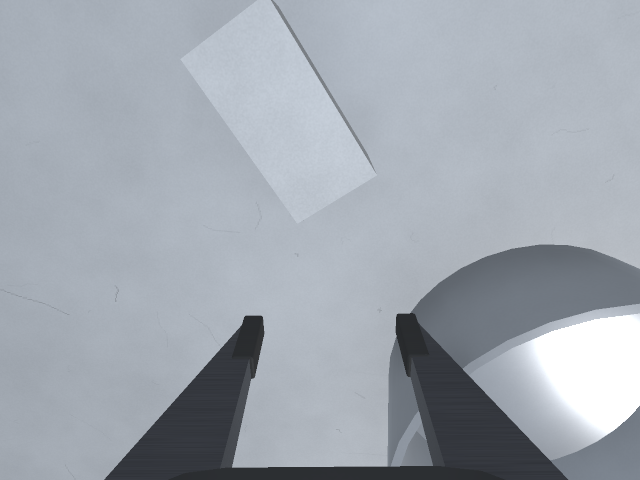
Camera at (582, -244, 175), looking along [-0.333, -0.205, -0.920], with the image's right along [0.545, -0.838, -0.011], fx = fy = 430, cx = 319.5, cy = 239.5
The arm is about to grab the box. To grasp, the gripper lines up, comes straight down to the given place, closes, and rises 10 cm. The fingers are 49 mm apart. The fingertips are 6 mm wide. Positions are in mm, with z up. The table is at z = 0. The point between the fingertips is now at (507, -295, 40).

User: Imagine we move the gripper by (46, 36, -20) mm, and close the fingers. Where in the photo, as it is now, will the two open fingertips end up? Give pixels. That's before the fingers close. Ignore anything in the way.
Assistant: (247, 157) and (383, 154)

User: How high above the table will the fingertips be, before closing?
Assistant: 20 mm

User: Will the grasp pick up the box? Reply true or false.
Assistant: true

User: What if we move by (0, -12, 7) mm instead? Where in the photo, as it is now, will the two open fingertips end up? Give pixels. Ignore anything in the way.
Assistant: (289, 352) and (425, 350)

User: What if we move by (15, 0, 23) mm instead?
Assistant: (279, 333) and (437, 331)

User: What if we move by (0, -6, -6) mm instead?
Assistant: (280, 323) and (406, 321)

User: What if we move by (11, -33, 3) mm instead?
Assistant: (353, 349) and (485, 347)

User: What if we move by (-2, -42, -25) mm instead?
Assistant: (349, 339) and (459, 338)

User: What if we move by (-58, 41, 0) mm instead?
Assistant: (101, 378) and (223, 377)
